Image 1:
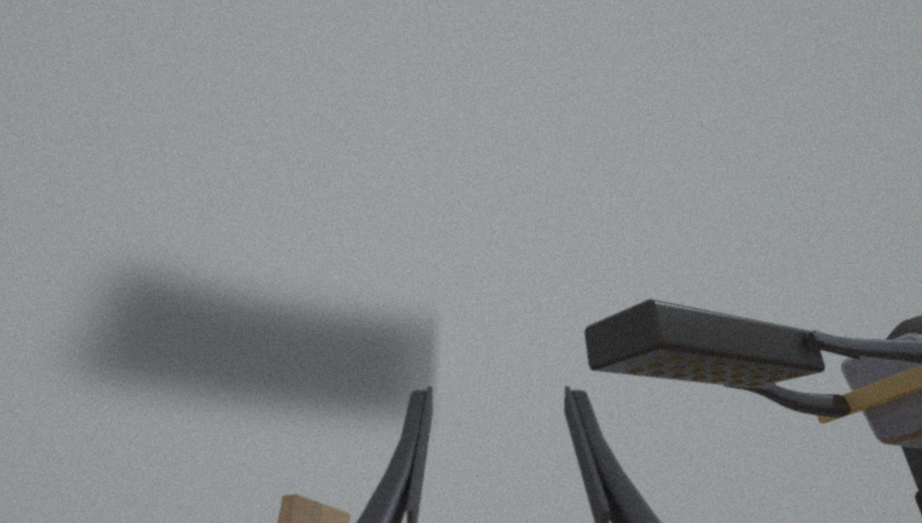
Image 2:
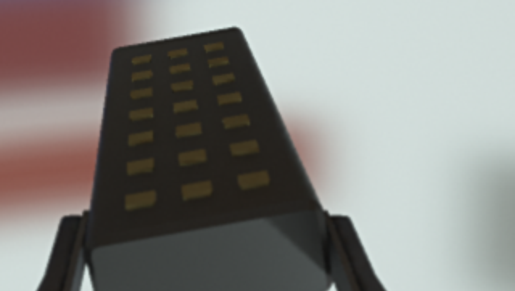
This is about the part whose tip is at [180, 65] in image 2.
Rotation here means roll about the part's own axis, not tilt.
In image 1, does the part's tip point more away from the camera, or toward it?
Toward
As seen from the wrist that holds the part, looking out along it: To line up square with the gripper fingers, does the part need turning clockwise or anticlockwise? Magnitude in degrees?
10° clockwise
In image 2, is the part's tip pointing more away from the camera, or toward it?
Away
